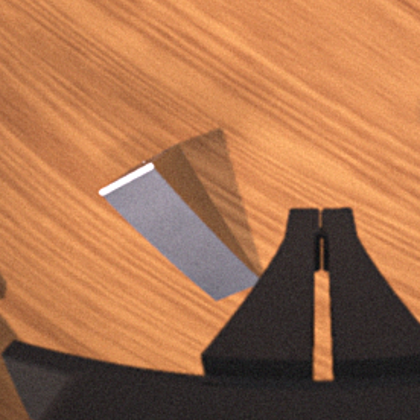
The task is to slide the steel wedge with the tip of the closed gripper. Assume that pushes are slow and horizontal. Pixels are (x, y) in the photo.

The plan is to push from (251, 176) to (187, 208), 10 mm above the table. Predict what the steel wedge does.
It slides along with almost no turn.

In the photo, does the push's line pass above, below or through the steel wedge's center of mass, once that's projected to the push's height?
Through it

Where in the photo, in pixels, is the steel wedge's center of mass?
(177, 215)
